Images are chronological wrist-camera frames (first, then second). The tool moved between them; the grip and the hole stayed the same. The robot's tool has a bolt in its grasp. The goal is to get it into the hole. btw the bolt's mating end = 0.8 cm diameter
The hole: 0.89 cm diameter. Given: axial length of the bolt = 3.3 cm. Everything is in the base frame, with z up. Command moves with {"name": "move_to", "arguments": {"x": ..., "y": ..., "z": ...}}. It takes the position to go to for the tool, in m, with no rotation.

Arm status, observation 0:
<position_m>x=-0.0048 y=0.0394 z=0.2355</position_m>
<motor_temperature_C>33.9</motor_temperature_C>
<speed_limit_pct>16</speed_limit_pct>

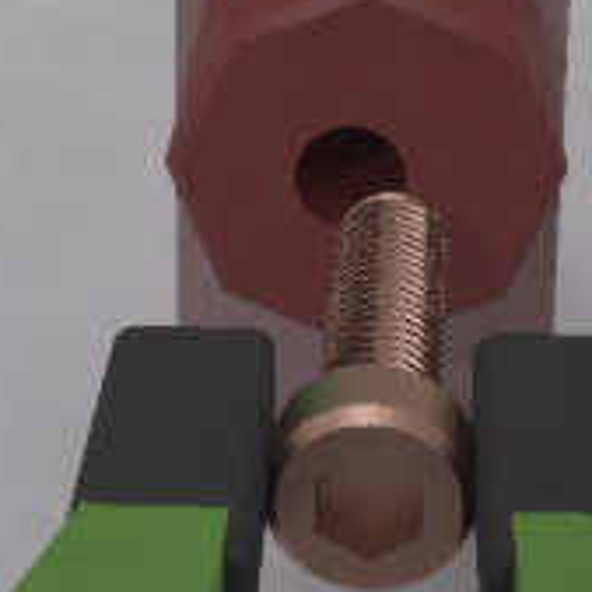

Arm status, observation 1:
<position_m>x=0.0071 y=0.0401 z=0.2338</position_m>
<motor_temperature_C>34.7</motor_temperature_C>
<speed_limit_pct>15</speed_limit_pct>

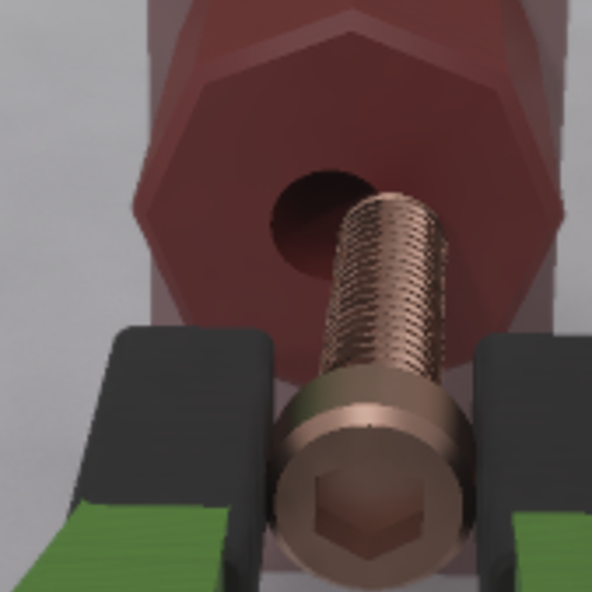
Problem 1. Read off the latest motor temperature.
34.7 C
